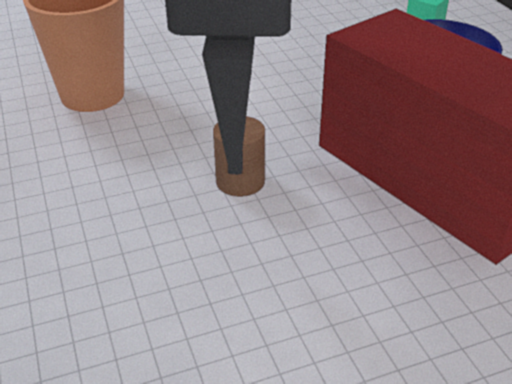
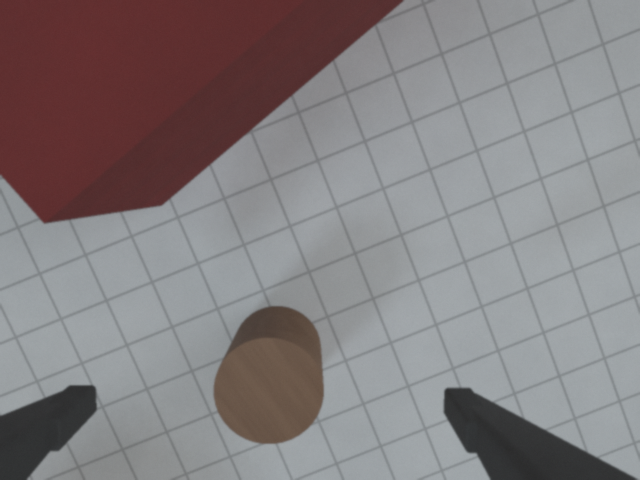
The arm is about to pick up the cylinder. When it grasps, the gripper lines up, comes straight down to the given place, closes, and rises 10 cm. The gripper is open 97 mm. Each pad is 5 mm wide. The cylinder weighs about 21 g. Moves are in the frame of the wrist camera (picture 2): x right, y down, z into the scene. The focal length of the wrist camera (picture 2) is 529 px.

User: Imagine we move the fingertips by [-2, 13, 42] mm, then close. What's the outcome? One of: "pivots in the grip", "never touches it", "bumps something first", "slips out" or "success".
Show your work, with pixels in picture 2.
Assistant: Open fingertips: [142, 400] and [411, 401]
Their height above the table: 10 mm
Way in: clear.
The fingers overlap it by 31 mm from their tips.
They meet a corner or a slope.
That's too steep for friction to hold.
Answer: slips out

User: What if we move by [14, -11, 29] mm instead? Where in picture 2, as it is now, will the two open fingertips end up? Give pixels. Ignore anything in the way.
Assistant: [176, 338] and [465, 341]

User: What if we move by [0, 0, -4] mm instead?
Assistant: [91, 402] and [446, 404]
